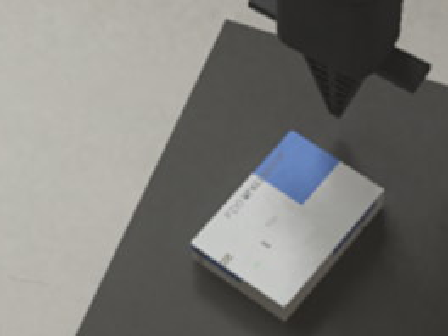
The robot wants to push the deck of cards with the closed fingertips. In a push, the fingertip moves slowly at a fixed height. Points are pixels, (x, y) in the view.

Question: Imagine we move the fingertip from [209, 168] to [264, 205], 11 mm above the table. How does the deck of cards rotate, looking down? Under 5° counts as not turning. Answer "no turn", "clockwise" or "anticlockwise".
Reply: no turn

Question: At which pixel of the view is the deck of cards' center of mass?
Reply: [288, 223]

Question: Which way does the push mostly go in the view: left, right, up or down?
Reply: right
